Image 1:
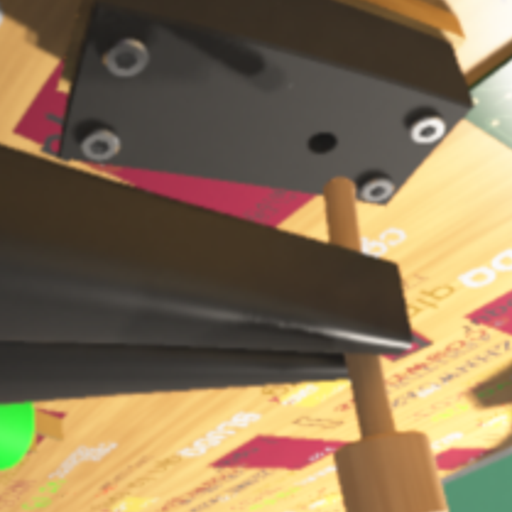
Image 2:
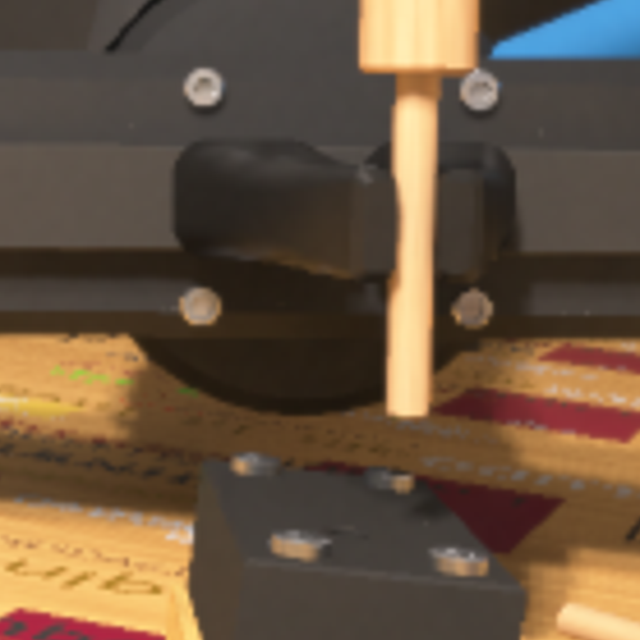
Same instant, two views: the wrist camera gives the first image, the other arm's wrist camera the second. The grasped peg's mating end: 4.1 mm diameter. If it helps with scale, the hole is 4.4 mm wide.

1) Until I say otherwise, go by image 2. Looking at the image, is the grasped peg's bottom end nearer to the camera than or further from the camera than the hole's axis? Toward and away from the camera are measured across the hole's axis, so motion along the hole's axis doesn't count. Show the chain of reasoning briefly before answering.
Image 2: tip at x=407, y=418, hole at x=347, y=532
Image 1: tip at x=338, y=183, hole at x=321, y=143
Let g be the gap along the axis, d the offset away from image 2's camera, and s the offset to the right in image 2
s ≈ 4.3 mm
In image 2 it looks 11.7 mm out along the axis: 0.98 g + 0.18 d = 11.7
In image 1 it looks 1.2 mm across the axis (right is positive): -0.73 d + 0.68 s = 1.2
Solving: g = 11.5 mm, d = 2.4 mm
Answer: Further

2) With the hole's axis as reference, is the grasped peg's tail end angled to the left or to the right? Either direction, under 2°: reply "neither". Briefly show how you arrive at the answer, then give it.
Tip at x=407, y=418
30 mm back along its center line: x=416, y=106
If it were straight, that would be at x=449, y=108
The difference has a component of 33.2 px to the left
At about 10.62 px/mm, that's 33.2 / 10.62 = 3.1 mm
Its tail end leans asin(3.1 / 30) = 6° that way, so its tip points to the right
Answer: Left
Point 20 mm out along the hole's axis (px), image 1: x=344, y=260
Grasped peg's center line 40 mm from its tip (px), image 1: x=394, y=504
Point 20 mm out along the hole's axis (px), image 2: x=374, y=328
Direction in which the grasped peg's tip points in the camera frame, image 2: [-0.01, 0.99, 0.16]
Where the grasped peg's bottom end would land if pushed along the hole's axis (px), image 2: x=391, y=533
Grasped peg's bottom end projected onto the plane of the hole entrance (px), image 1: x=326, y=119
